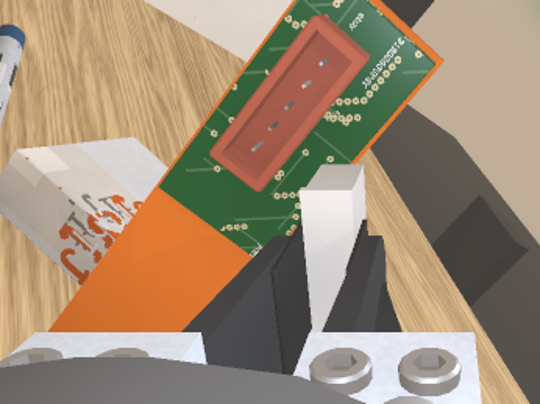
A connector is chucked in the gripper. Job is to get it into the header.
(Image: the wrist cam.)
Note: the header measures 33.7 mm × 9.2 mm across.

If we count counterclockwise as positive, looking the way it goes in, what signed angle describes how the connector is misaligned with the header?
42°
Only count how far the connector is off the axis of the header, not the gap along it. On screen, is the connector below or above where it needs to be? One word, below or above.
below
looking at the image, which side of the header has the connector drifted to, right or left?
right
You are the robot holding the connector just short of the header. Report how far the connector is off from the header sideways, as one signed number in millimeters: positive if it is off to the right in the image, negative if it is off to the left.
+12.7 mm
